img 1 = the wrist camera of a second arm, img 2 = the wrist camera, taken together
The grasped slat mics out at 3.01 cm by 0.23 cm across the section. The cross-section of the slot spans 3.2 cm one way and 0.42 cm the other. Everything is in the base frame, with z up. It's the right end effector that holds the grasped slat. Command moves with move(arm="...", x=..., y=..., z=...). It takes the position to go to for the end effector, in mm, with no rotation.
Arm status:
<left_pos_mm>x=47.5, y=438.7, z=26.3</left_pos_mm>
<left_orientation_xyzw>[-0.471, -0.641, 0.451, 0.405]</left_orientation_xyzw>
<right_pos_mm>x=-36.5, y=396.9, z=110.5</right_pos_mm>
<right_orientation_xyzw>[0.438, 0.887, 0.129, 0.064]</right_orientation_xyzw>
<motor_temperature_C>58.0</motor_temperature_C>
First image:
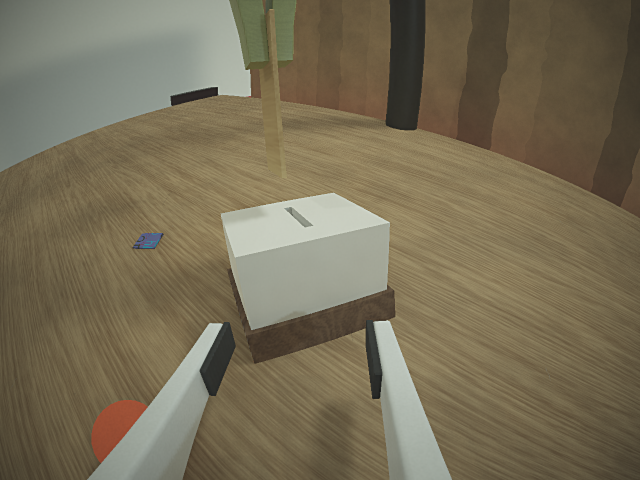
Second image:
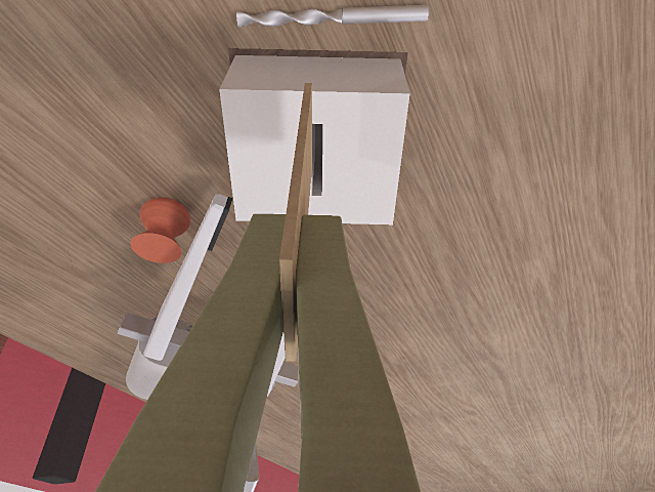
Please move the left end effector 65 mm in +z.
move(arm="left", x=47.5, y=438.7, z=91.3)
